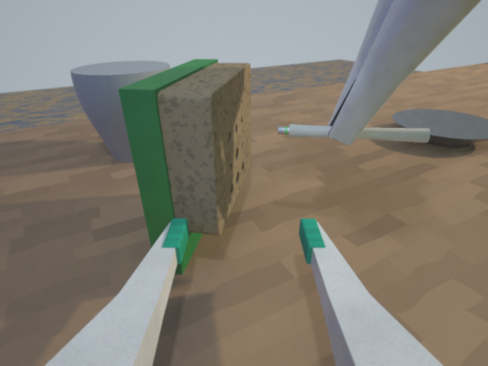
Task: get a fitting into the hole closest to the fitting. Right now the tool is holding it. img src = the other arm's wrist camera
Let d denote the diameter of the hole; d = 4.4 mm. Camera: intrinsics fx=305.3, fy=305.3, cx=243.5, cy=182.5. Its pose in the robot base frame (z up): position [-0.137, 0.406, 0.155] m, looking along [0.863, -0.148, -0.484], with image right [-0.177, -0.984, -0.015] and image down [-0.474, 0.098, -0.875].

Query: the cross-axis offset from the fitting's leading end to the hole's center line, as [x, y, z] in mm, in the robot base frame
[2.1, -0.8, -0.9]
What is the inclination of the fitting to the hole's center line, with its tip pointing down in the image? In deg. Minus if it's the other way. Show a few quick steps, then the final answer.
Tip at (278, 130)
50 mm back along its center line: (384, 134)
If it were straight, that would be at (384, 135)
The difference has a component of 1.7 px up in the image
At about 2.15 px/mm, that's 1.7 / 2.15 = 0.8 mm
Its back end leans asin(0.8 / 50) = 1° that way, so its tip points down in the image
So: 1
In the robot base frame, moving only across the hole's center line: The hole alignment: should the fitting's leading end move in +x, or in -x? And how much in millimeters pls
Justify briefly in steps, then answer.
Move down in the image ≈ 0.1 mm, along [-0.31, 0.12, -0.94]
Move away from the camera ≈ 2.4 mm, along [0.88, -0.34, -0.33]
x: 0.1 × -0.31 + 2.4 × 0.88 = 2.1 mm
So: +x, 2.1 mm
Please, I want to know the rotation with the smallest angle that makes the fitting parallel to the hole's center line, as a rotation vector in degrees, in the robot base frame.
[1, 0, -1]
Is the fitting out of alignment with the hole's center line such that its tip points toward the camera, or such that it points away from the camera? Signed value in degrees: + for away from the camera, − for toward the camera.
-1
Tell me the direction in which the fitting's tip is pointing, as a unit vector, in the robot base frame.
[0.35, 0.94, -0.01]
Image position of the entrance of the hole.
(236, 128)
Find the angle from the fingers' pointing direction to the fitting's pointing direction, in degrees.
68°
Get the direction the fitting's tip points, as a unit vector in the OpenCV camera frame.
[-0.98, -0.06, 0.17]
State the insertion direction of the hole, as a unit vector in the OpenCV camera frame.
[-0.98, -0.08, 0.18]
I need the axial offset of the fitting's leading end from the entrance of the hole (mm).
22.1 mm
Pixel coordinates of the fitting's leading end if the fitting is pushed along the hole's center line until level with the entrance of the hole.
(235, 128)
